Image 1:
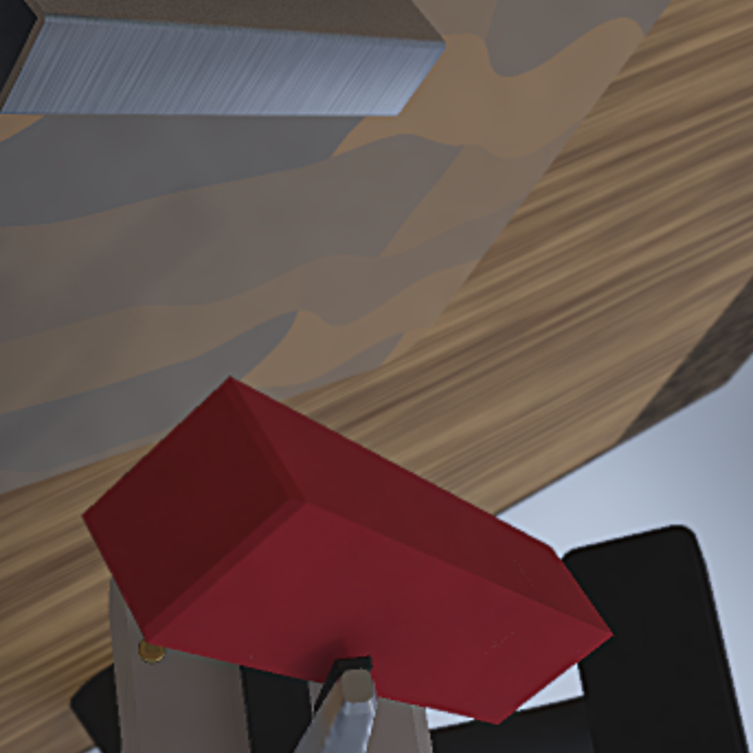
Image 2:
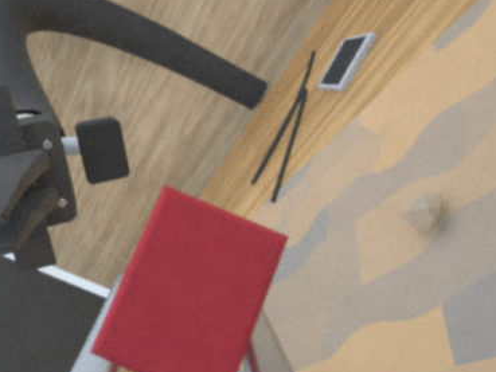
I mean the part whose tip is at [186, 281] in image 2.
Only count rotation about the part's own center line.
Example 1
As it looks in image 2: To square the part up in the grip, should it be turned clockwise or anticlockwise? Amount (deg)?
anticlockwise, 23°
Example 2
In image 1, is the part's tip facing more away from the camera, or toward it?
toward
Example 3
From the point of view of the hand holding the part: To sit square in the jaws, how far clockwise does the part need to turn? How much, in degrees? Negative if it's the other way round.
-23
